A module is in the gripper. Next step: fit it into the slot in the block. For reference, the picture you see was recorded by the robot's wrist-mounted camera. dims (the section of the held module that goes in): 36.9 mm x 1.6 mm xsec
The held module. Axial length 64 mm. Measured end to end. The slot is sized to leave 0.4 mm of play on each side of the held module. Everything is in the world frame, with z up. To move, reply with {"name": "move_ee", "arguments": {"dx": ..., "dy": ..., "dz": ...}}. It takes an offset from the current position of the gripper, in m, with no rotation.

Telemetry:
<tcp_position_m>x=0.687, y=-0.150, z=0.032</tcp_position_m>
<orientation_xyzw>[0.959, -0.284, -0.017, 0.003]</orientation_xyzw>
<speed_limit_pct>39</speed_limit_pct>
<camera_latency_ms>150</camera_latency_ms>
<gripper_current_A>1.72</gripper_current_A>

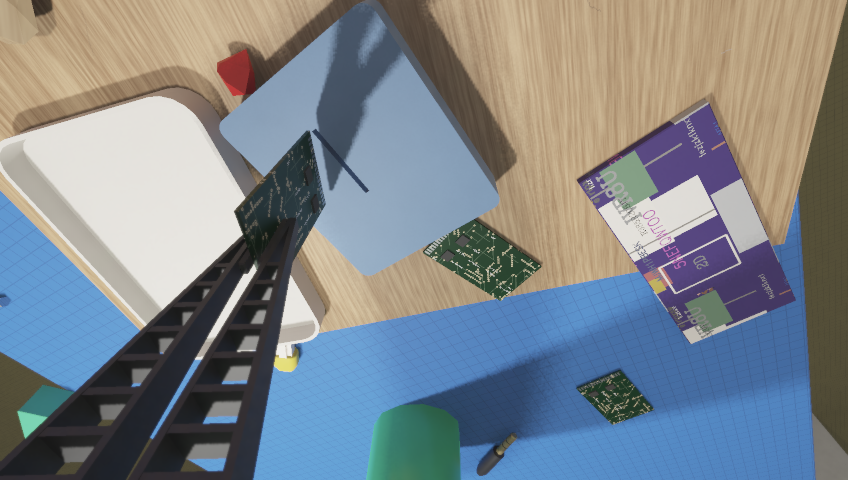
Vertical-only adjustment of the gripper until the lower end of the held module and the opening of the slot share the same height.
{"name": "move_ee", "arguments": {"dx": 0.000, "dy": 0.000, "dz": -0.007}}

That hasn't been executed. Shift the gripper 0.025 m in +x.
{"name": "move_ee", "arguments": {"dx": 0.025, "dy": 0.000, "dz": 0.000}}
